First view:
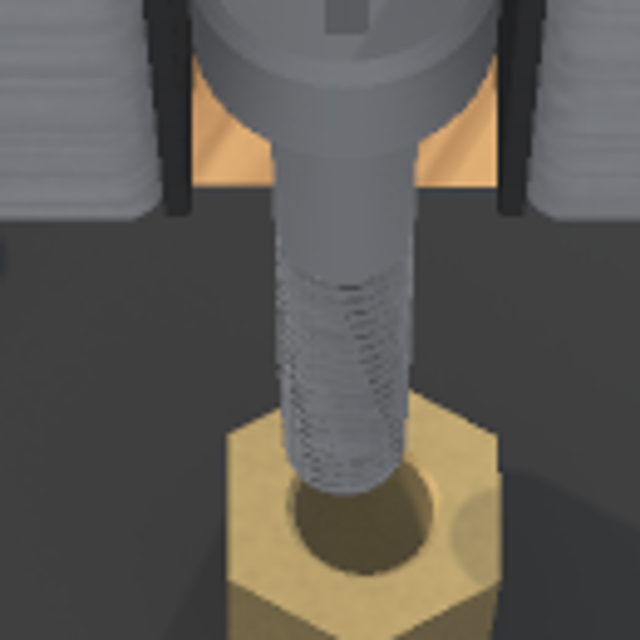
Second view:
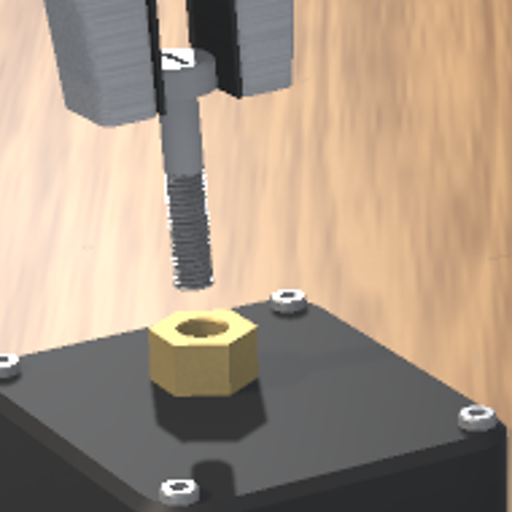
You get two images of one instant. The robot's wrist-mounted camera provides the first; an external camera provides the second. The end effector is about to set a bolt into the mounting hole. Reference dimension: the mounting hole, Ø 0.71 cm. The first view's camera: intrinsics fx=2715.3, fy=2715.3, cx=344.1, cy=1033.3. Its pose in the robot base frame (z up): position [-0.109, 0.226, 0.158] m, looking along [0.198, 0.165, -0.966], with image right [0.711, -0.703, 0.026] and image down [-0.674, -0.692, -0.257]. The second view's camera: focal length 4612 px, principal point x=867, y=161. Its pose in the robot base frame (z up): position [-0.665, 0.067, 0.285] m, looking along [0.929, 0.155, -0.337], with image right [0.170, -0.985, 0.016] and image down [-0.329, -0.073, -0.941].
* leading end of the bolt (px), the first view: x=344, y=442
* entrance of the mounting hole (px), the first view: x=363, y=507
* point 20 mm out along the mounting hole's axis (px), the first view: x=379, y=301
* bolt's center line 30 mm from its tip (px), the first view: x=344, y=27
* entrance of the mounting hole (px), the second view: x=202, y=327
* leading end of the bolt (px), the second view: x=194, y=284
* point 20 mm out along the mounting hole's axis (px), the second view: x=198, y=199
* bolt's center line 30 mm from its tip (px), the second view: x=177, y=88
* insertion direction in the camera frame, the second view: [-0.02, 0.94, 0.34]
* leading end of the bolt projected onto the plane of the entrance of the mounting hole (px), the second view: x=195, y=329
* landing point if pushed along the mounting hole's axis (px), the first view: x=340, y=507
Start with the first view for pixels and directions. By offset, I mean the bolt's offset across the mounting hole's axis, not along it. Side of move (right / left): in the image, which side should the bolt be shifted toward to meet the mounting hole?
Right
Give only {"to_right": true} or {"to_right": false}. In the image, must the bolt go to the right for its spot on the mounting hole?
{"to_right": true}
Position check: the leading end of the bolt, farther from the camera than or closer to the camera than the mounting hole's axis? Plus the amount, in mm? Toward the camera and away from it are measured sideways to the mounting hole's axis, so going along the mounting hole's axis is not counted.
closer, 0.1 mm
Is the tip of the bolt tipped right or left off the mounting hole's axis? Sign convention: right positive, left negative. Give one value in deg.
2
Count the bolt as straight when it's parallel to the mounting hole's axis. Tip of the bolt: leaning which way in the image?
Right
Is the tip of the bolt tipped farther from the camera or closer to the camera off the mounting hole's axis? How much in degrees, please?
closer, 3°
